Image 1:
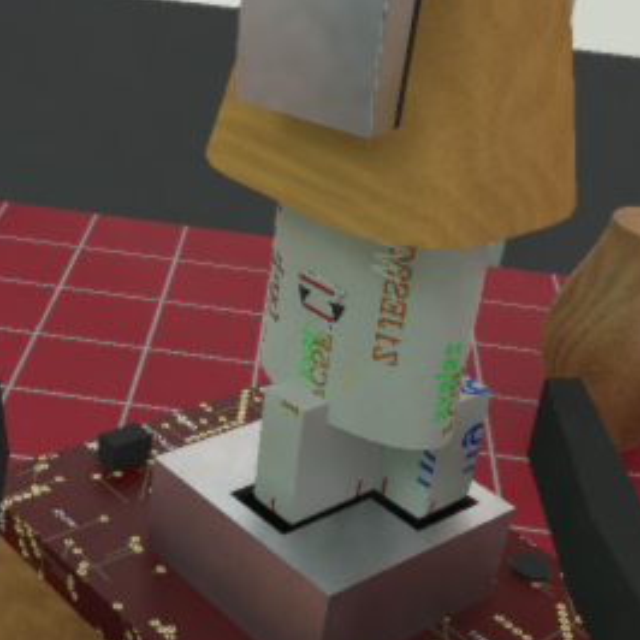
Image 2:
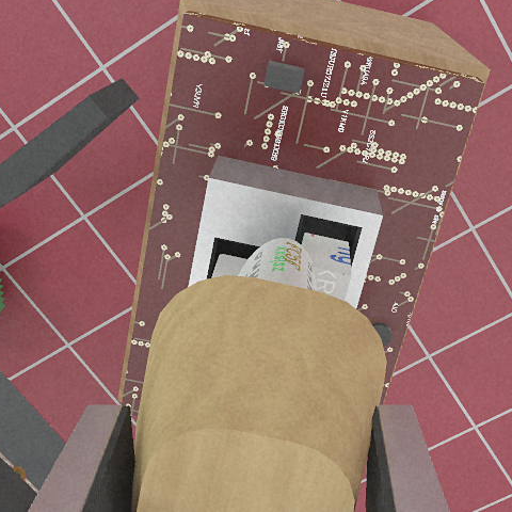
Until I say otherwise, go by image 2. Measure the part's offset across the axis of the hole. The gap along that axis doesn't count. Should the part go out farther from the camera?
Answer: No
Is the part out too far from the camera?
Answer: Yes
